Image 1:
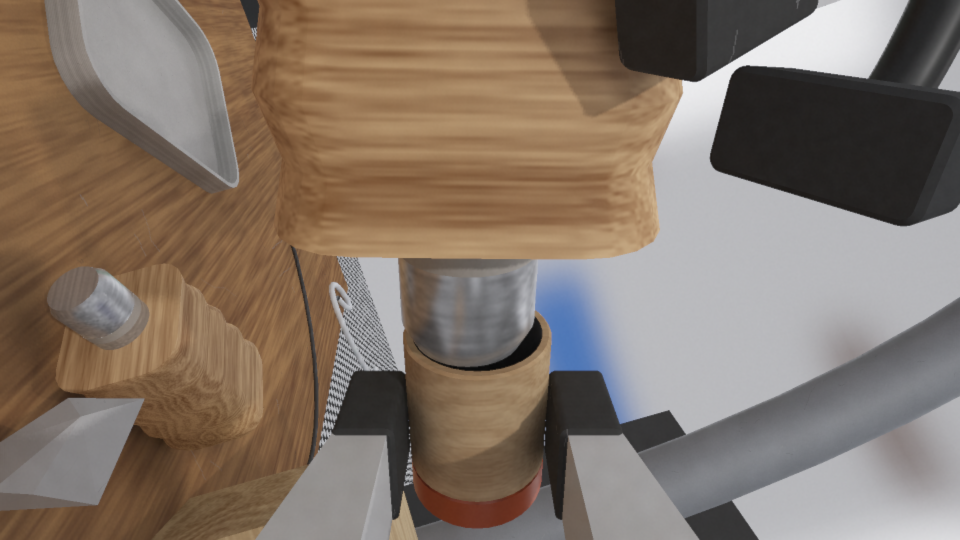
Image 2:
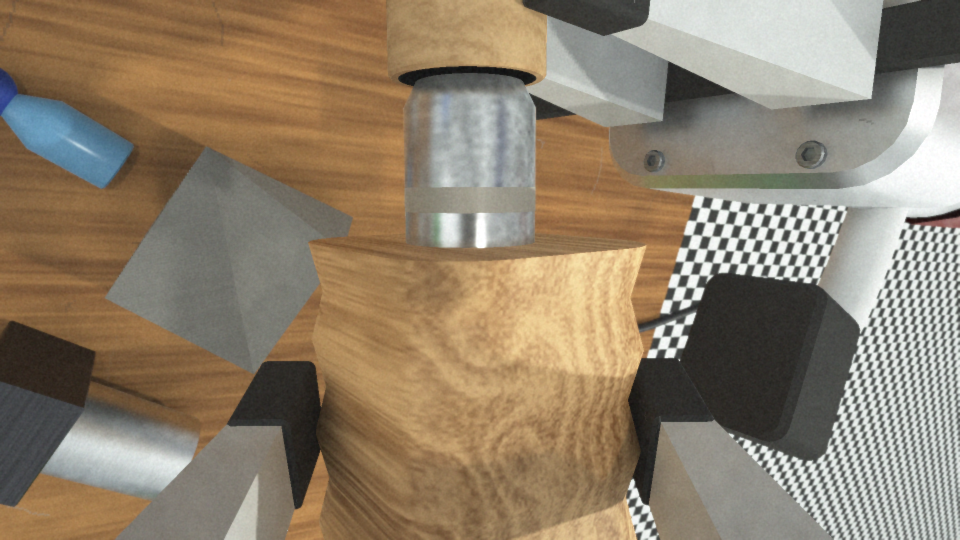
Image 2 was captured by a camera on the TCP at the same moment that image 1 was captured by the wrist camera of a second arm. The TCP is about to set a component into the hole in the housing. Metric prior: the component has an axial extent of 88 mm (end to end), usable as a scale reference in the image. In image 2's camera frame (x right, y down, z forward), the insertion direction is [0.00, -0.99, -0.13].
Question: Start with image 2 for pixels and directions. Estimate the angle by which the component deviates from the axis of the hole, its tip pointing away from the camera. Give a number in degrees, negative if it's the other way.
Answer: 1
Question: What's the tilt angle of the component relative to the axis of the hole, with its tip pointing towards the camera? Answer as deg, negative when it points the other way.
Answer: -1
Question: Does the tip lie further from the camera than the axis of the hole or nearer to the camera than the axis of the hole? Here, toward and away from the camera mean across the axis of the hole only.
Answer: Further
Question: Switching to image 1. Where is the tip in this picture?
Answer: (467, 333)
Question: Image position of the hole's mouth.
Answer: (477, 329)
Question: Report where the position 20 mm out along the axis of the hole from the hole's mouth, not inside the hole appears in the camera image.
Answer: (477, 202)
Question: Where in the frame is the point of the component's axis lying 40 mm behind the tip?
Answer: (469, 39)
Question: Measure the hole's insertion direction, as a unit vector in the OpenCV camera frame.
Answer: [0.00, 0.88, 0.47]
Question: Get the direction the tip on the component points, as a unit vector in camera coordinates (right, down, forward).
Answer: [-0.01, 0.89, 0.46]
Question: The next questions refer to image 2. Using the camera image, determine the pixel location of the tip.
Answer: (469, 84)
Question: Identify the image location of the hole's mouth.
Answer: (467, 79)
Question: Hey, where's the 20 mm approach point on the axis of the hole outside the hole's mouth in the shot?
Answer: (468, 224)
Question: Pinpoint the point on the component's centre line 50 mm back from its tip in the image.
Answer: (471, 424)
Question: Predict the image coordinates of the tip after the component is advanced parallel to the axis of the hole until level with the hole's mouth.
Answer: (469, 82)
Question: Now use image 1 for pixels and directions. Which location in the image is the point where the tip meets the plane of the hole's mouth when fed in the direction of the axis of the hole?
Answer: (467, 335)
